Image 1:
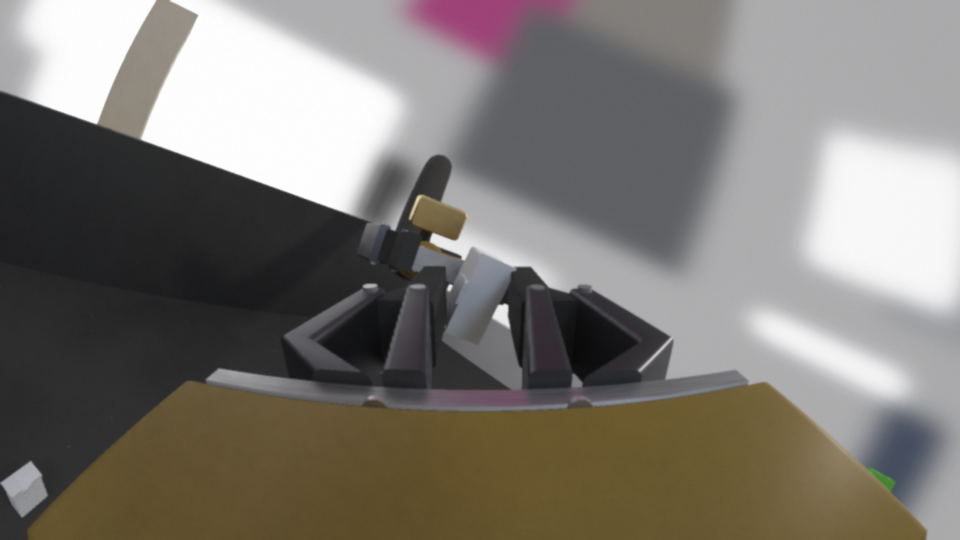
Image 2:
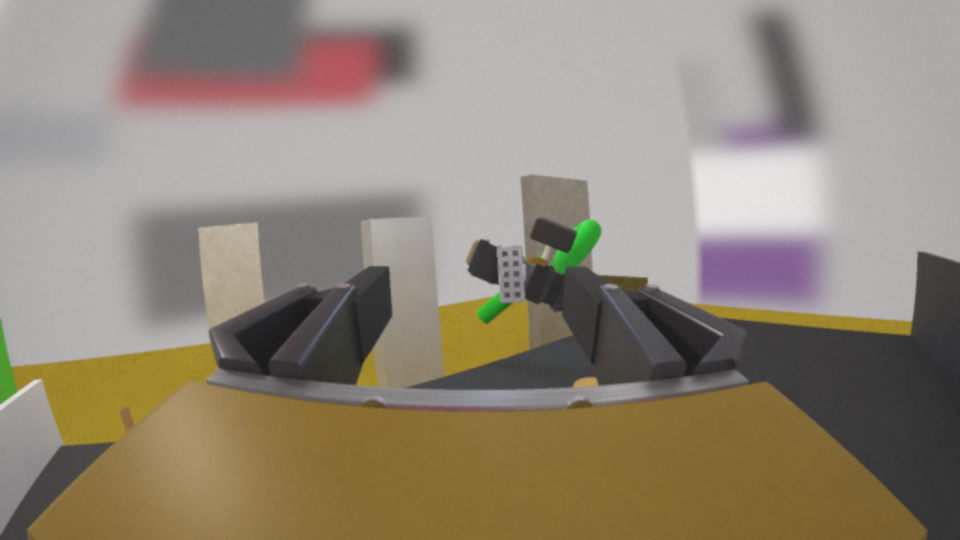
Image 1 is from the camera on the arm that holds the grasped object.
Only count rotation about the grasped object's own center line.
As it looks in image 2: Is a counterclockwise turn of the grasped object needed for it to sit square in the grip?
no

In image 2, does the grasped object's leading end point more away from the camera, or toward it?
toward
